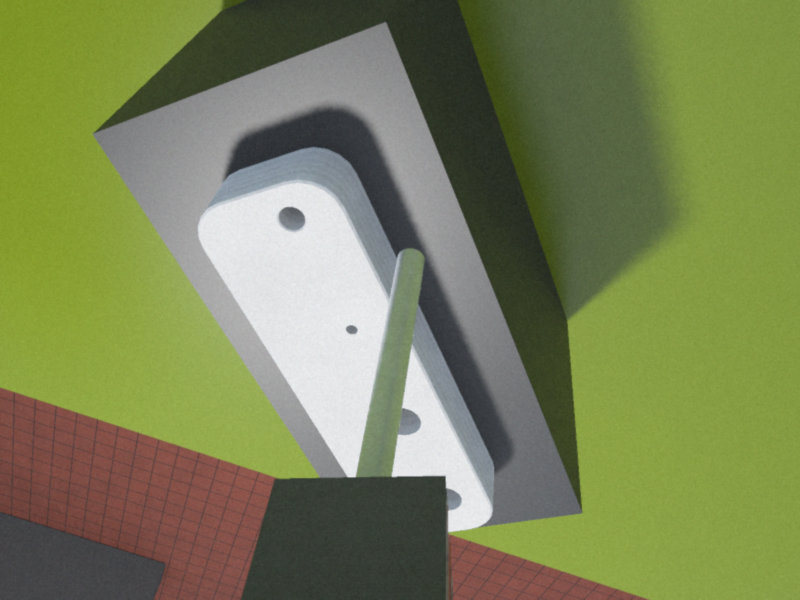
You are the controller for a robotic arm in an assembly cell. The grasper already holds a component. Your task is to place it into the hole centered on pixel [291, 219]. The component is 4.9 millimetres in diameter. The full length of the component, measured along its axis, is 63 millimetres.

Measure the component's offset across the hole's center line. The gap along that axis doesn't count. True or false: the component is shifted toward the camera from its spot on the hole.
True
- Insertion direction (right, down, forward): [0.14, -0.60, 0.79]
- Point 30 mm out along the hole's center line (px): (252, 304)
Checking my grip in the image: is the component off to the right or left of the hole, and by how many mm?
Right, 24 mm
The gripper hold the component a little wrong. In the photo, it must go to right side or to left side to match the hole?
Left side
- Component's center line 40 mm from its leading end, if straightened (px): (378, 417)
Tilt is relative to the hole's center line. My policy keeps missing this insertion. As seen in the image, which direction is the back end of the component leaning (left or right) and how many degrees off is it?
Right, 2 degrees
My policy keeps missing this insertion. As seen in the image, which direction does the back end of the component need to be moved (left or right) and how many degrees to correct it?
Left, 2 degrees
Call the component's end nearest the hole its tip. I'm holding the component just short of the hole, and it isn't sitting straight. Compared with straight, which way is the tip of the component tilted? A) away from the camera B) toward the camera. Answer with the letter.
B
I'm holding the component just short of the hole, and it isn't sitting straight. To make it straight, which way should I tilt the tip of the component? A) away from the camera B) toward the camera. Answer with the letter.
A
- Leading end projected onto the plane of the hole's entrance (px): (423, 197)
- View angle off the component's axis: 40°
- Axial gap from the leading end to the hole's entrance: 22 mm
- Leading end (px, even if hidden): (411, 256)
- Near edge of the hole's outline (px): (294, 208)
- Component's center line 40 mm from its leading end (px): (380, 434)
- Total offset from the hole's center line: 29 mm
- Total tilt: 5°
